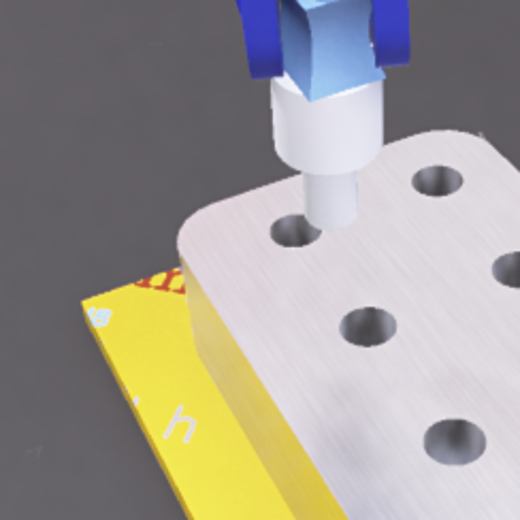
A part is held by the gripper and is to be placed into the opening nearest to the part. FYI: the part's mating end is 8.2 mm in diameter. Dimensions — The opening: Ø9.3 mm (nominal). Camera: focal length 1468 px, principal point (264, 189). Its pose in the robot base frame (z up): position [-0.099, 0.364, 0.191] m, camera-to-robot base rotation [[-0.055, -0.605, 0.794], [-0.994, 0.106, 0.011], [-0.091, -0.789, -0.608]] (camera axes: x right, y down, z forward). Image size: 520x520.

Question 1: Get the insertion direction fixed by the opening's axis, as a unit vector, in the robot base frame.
[0.00, 0.00, -1.00]
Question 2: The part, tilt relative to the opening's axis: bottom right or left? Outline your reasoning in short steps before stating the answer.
Bottom at (331, 213)
30 mm back along its center line: (325, 52)
If it were straight, that would be at (317, 46)
The difference has a component of 7.3 px right
At about 7.18 px/mm, that's 7.3 / 7.18 = 1.0 mm
Its tail end leans asin(1.0 / 30) = 2° that way, so its bottom points left
Answer: Left
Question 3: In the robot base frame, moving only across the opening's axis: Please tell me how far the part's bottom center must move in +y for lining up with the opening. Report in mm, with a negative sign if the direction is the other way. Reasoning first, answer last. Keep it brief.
Move right ≈ 4.4 mm, along [-0.05, -1.00, 0.00]
Move away from the camera ≈ -1.7 mm, along [1.00, -0.05, 0.00]
y: 4.4 × -1.0 + -1.7 × -0.05 = -4.3 mm
Answer: -4.3
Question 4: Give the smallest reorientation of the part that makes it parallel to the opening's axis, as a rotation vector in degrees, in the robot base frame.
[-2, 3, 0]
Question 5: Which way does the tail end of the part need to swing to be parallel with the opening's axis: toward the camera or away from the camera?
Away
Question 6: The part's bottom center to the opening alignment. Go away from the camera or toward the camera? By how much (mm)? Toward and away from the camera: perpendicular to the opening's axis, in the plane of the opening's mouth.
Toward, 1.7 mm
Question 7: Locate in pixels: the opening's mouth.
(368, 326)
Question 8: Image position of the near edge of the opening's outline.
(369, 346)
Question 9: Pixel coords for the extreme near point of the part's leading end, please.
(332, 230)
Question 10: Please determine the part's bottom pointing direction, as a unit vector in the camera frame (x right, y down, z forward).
[0.06, 0.76, 0.65]
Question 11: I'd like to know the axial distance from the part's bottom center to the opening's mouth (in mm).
22.3 mm
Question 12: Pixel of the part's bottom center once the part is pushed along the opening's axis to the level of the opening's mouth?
(339, 321)
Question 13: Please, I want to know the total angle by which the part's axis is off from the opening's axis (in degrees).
4°
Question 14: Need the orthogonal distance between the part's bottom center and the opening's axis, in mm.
4.8 mm
